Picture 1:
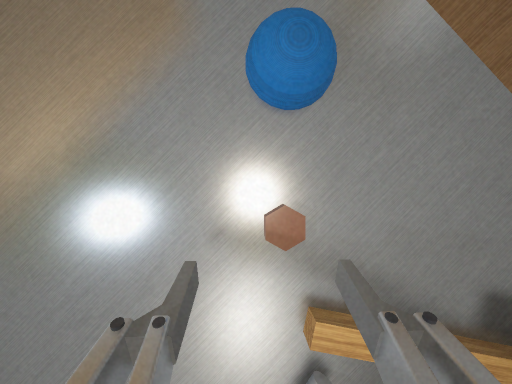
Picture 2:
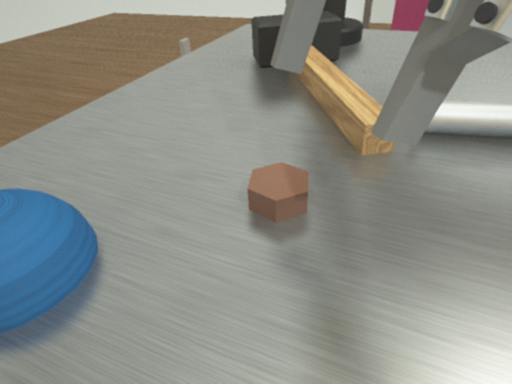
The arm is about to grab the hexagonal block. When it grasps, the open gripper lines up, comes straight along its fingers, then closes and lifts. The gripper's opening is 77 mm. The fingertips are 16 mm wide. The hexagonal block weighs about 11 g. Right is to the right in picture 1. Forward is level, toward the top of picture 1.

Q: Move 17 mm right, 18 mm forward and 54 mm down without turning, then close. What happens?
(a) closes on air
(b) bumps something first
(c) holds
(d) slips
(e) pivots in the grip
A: c
